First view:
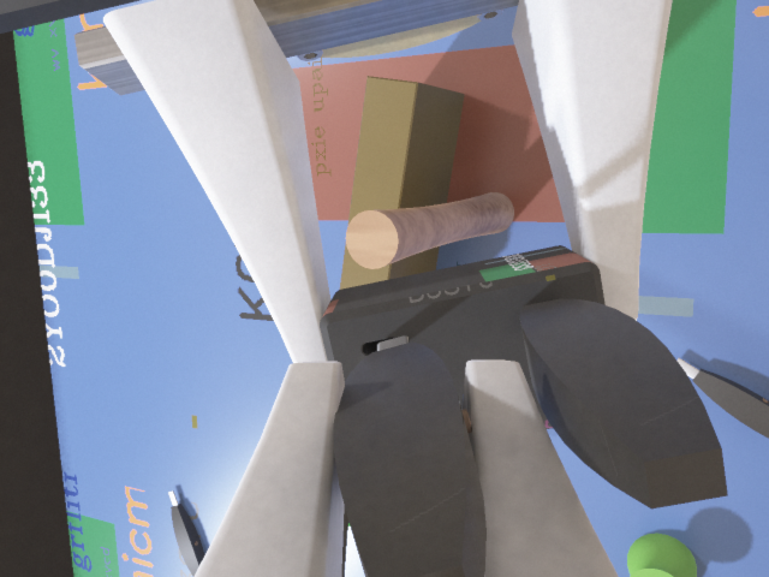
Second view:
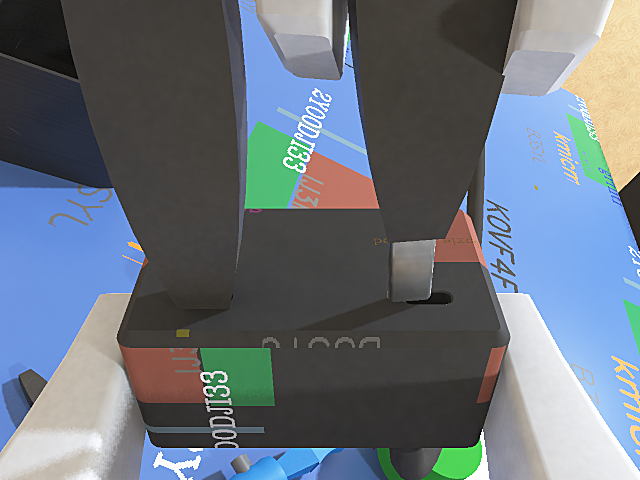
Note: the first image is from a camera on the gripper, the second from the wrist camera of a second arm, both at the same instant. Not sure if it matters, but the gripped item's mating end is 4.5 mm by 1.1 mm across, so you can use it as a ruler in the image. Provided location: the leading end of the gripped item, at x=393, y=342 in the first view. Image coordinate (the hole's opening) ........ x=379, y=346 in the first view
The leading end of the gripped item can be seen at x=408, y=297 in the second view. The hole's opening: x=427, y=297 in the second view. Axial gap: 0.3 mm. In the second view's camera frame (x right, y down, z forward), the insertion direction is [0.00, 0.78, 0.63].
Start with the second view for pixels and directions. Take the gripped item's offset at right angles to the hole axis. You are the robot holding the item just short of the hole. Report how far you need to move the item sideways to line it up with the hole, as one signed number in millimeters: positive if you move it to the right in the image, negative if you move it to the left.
+1.9 mm

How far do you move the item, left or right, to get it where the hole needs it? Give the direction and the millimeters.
1.9 mm right

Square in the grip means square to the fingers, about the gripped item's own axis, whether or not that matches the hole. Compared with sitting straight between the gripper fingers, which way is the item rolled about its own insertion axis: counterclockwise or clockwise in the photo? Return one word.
counterclockwise

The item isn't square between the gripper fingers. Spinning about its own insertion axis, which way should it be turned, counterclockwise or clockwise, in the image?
clockwise

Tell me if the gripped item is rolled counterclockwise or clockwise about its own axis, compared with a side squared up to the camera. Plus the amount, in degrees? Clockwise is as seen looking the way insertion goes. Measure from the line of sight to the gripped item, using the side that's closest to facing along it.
counterclockwise, 12.6 degrees

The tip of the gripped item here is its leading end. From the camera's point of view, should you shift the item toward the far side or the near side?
The far side

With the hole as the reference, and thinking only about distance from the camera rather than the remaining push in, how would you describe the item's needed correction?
Further from the camera

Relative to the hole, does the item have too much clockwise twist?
No.

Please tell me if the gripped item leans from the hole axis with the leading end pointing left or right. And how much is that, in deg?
right, 2.9 degrees

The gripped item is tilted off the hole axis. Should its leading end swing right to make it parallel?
no
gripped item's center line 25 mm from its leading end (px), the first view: x=400, y=402
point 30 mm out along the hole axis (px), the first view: x=367, y=428
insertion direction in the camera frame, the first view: [0.03, -0.19, 0.98]
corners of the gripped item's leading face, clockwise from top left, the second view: x=387, y=295, x=428, y=292, x=431, y=299, x=388, y=302
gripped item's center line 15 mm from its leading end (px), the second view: x=416, y=176
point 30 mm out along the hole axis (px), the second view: x=475, y=2
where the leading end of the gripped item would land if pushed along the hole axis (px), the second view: x=408, y=299
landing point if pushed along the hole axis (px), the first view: x=393, y=341

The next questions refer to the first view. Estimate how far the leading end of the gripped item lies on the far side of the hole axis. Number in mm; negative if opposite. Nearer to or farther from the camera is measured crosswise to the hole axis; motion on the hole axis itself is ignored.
-0.9

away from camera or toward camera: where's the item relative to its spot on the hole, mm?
toward camera, 0.9 mm
